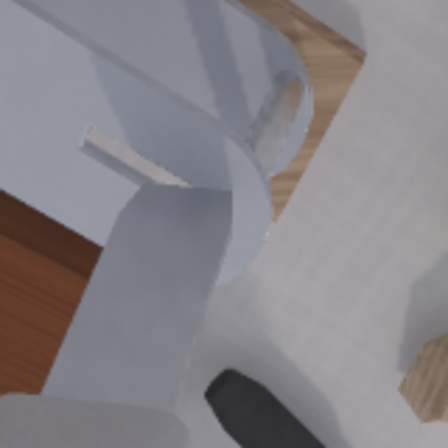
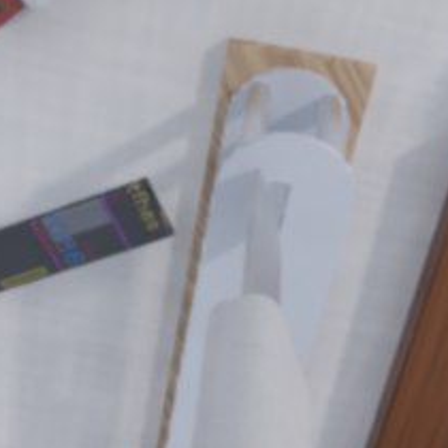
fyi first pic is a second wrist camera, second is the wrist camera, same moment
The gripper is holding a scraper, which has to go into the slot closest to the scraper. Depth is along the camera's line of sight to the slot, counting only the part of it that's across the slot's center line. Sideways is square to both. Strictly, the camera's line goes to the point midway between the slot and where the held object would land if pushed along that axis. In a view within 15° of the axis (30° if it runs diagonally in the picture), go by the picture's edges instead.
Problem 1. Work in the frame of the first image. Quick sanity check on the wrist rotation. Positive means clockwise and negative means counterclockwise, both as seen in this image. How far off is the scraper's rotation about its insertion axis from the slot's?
-27°
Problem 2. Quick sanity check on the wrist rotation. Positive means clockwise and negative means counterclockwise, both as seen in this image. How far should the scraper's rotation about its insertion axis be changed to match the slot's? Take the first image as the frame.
27°
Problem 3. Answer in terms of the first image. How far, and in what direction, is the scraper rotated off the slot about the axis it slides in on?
27 degrees counterclockwise
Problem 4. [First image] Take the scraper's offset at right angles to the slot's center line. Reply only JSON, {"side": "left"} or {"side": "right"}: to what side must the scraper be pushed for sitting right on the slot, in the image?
{"side": "left"}
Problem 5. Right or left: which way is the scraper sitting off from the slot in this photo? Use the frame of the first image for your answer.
right
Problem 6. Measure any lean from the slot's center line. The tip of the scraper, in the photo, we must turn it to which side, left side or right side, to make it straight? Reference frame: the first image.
right
